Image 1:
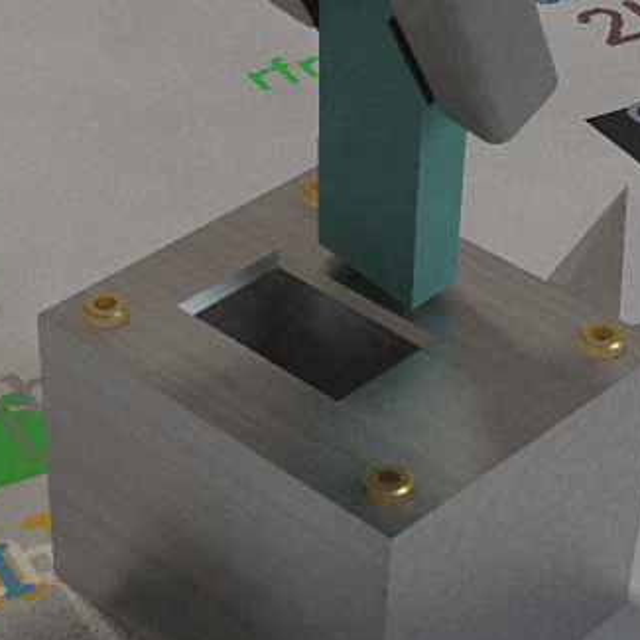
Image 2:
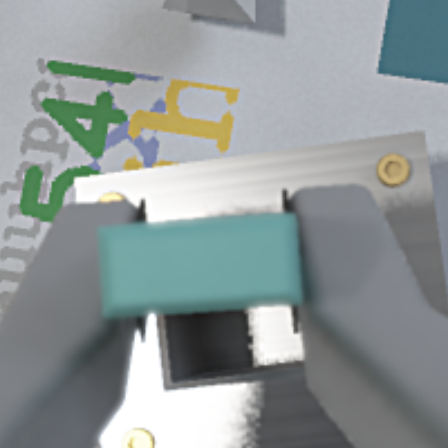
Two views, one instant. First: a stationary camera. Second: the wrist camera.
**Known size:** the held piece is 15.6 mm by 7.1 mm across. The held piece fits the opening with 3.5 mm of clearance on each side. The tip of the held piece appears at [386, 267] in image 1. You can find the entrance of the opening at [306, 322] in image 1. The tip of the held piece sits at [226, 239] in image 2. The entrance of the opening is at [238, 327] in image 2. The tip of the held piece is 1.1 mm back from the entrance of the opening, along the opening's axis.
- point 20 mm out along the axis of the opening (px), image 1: [312, 168]
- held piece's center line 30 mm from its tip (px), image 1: [393, 56]
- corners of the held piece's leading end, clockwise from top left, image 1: [329, 248], [361, 228], [443, 286], [411, 308]
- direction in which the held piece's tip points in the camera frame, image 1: [0.02, 0.67, 0.75]
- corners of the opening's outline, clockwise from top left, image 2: [159, 290], [307, 271], [319, 365], [169, 383]
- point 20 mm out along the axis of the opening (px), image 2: [220, 328]
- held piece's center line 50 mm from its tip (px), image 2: [210, 255]
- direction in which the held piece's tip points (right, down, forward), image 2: [-0.02, -0.03, 1.00]
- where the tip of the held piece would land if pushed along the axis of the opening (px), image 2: [227, 239]
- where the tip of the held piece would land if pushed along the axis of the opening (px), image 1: [385, 275]
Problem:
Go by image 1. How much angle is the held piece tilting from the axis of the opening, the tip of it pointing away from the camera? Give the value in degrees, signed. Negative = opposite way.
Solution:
9
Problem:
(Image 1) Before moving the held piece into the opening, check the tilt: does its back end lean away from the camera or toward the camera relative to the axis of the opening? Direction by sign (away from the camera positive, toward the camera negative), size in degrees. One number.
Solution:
-9
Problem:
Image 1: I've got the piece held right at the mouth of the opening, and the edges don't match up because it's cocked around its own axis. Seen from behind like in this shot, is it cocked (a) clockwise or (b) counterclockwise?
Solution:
a
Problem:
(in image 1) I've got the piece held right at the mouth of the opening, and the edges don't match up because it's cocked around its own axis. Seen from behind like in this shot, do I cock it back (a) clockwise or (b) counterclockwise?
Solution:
b
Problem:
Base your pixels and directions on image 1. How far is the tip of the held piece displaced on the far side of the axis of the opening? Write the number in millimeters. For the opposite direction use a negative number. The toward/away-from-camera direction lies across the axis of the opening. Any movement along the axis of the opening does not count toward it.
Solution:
10
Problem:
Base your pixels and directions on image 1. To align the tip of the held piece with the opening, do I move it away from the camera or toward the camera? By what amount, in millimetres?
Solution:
toward, 10 mm
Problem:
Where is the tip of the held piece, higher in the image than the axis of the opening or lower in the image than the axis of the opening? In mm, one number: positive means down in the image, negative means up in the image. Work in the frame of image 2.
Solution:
-13
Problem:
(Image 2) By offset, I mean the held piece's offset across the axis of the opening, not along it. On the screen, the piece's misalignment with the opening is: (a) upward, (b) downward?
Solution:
(a) upward
